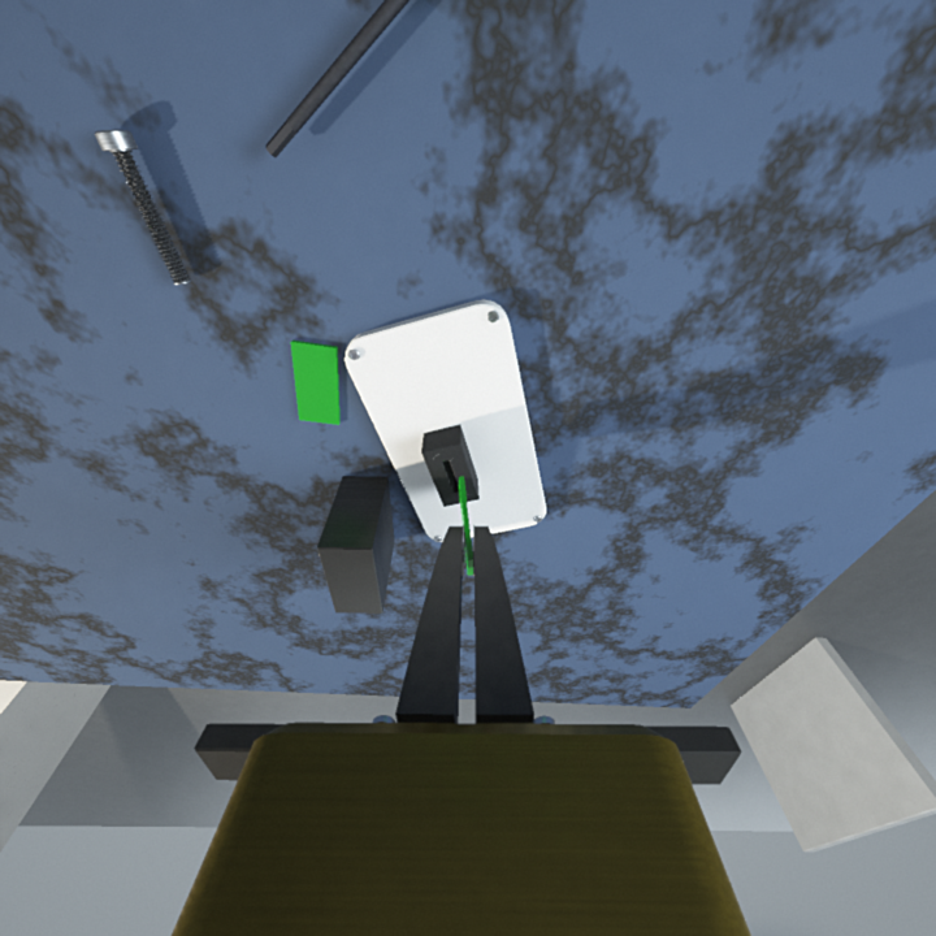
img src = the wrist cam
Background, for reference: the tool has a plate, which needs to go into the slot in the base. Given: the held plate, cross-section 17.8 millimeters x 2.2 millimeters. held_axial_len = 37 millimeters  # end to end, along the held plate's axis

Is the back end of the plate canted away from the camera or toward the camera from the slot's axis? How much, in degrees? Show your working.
Tip at (461, 487)
30 mm back along its center line: (468, 550)
If it were straight, that would be at (462, 537)
The difference has a component of 16.1 px away from the camera
At about 1.72 px/mm, that's 16.1 / 1.72 = 9.4 mm
Its back end leans asin(9.4 / 30) = 18° that way, so its tip points toward the camera
Final answer: away, 18°
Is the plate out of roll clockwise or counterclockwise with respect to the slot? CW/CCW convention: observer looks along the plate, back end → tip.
clockwise
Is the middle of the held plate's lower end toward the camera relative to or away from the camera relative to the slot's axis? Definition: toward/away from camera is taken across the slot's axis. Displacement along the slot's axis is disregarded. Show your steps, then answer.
Tip at (461, 487), slot at (451, 477)
Gap along the axis ≈ 4.2 mm
Pushed straight in, it lands at (461, 481)
Its miss has a component of 3.4 px away from the camera
Scale that way ≈ 1.72 px/mm
Offset = 3.4 / 1.72 = 2.0 mm
Final answer: away
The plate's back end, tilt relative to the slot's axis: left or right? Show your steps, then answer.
Tip at (461, 487)
30 mm back along its center line: (468, 550)
If it were straight, that would be at (462, 537)
The difference has a component of 7.0 px right
At about 2.55 px/mm, that's 7.0 / 2.55 = 2.7 mm
Its back end leans asin(2.7 / 30) = 5° that way, so its tip points left
Final answer: right
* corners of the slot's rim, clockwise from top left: (442, 462), (449, 460), (460, 492), (454, 493)
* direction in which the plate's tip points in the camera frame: [-0.11, -0.82, 0.56]
